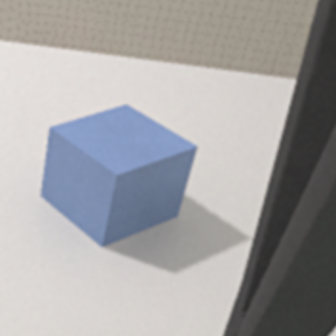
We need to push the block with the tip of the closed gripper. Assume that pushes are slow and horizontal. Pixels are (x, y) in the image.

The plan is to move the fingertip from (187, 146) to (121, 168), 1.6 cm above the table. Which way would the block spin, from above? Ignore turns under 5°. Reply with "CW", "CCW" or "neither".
CCW
